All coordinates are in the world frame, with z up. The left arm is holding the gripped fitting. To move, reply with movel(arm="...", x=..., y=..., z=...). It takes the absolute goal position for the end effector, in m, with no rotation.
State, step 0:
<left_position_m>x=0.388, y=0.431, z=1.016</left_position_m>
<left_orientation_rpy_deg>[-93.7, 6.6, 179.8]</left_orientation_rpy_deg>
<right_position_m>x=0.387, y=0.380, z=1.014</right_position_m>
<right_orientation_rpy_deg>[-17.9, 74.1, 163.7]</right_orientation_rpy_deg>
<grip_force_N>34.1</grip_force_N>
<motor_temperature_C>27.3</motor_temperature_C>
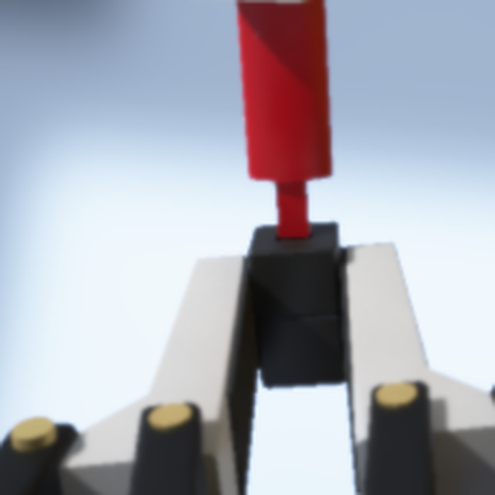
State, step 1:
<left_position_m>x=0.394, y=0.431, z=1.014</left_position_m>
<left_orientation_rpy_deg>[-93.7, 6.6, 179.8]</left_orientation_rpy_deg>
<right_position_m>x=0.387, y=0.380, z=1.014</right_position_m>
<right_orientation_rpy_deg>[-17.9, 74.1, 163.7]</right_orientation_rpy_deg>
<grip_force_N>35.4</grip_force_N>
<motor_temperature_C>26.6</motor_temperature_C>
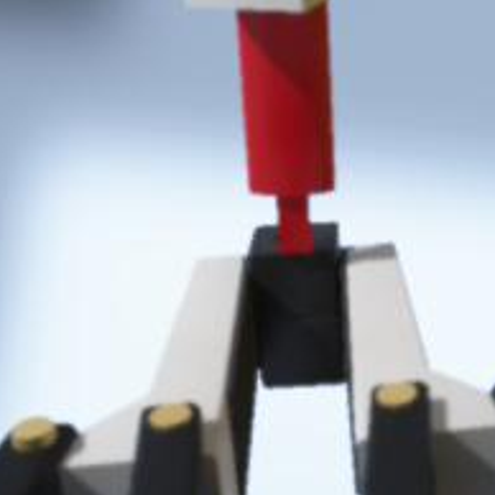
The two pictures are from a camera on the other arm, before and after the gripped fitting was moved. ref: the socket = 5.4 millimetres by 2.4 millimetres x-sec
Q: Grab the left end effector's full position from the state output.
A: x=0.394, y=0.431, z=1.014

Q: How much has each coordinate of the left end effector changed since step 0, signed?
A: x=0.006, y=0.000, z=-0.002
